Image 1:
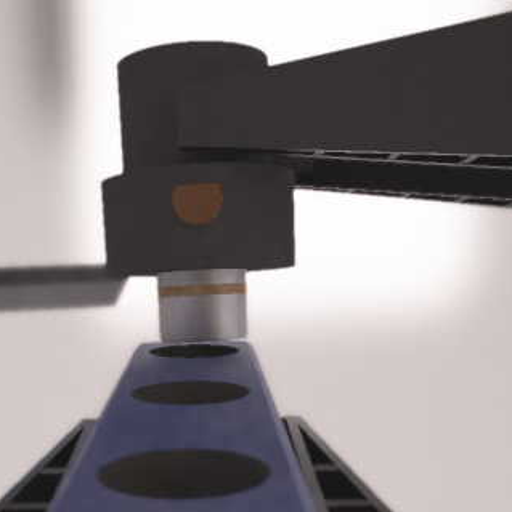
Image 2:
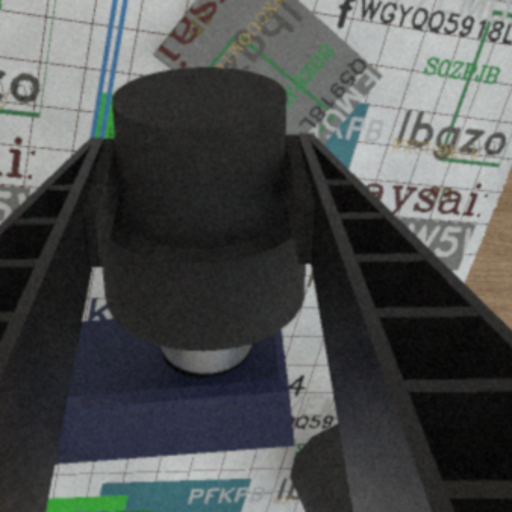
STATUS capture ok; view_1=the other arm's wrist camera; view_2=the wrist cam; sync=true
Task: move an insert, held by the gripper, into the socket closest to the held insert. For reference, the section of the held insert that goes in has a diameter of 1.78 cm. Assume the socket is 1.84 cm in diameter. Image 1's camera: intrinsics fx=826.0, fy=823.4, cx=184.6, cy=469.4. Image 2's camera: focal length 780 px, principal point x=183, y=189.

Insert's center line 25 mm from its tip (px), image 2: x=202, y=234
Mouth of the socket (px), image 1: x=194, y=350
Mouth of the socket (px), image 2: x=206, y=345
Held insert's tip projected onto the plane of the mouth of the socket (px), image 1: x=204, y=350
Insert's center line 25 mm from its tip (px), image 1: x=198, y=211
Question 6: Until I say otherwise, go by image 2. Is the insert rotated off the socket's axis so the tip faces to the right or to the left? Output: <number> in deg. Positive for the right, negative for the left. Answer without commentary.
-5.9
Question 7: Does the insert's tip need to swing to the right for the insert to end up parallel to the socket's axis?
Yes
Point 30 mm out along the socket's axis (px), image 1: x=191, y=194
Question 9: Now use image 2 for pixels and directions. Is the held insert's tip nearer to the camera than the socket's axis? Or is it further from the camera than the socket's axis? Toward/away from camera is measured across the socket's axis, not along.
Nearer
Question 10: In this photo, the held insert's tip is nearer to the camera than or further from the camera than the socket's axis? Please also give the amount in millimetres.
2.0 mm nearer
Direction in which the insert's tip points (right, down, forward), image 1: [0.05, 0.98, 0.19]
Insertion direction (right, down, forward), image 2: [0.14, 0.87, 0.48]
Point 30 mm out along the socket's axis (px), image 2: x=186, y=217
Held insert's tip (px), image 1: x=204, y=340
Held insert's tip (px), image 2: x=206, y=344
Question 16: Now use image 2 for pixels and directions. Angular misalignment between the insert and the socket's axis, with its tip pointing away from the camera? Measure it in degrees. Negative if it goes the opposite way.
-1.2
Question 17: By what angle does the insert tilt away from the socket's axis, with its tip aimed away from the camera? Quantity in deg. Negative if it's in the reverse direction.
-1.2
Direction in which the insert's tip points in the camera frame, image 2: [0.04, 0.89, 0.46]
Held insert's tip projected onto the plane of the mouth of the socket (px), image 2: x=207, y=352
